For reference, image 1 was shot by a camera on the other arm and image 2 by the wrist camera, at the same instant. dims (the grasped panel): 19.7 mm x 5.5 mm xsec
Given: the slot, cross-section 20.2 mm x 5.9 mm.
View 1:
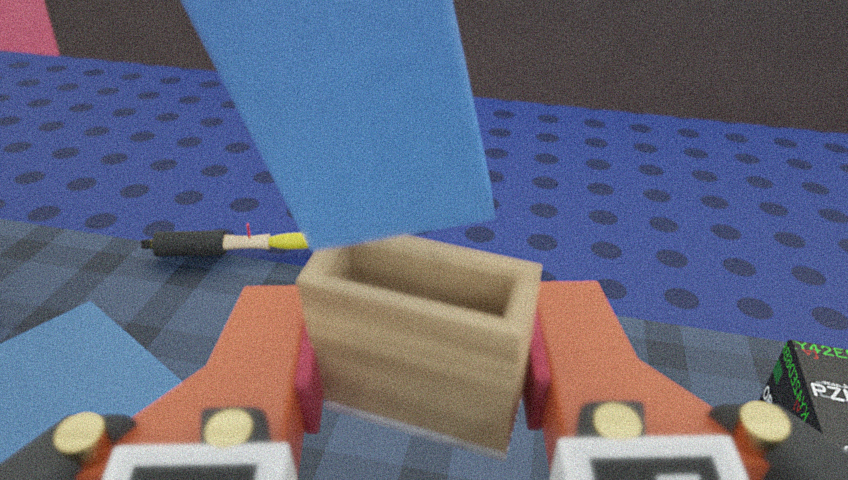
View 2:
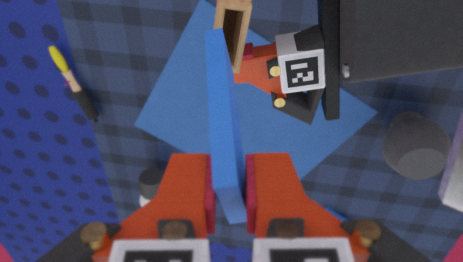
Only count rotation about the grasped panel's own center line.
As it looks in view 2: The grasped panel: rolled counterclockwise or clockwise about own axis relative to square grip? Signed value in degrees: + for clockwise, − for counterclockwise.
-10

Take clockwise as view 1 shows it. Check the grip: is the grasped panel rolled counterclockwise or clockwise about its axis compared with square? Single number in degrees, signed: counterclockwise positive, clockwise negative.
10

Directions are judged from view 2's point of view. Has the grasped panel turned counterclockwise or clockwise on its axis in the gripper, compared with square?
counterclockwise

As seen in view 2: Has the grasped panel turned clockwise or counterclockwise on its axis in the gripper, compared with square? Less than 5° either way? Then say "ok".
counterclockwise
